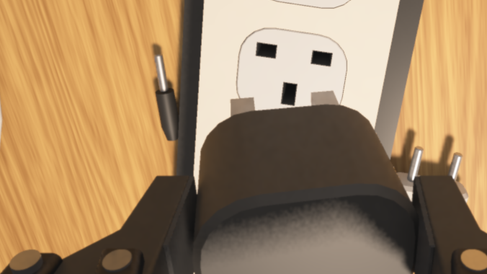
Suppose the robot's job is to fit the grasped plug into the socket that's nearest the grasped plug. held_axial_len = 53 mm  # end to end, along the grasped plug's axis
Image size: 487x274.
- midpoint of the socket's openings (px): (291, 76)
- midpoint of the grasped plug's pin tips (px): (284, 130)
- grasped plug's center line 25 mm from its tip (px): (294, 181)
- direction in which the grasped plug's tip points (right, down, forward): [-0.18, -0.43, 0.89]
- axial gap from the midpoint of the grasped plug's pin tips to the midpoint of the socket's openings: 6.3 cm
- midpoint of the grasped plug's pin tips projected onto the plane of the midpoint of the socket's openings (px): (299, 61)
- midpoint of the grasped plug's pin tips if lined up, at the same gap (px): (272, 150)

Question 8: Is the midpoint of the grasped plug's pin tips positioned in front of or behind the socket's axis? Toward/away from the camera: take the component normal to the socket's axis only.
in front

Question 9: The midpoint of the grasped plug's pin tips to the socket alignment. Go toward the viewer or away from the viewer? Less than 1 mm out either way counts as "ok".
away

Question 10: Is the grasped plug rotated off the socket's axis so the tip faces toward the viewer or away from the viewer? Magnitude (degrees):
1.6° toward

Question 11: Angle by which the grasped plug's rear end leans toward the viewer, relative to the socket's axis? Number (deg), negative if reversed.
-1.6

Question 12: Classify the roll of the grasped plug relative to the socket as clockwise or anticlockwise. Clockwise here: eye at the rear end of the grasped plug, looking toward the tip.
anticlockwise

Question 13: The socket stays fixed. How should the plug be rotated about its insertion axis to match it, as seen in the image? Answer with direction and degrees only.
clockwise 9.0 degrees

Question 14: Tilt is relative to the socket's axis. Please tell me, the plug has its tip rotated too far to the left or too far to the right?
Too far to the left.

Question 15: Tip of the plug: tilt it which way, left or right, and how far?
12.0° to the right
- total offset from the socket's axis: 0.7 cm
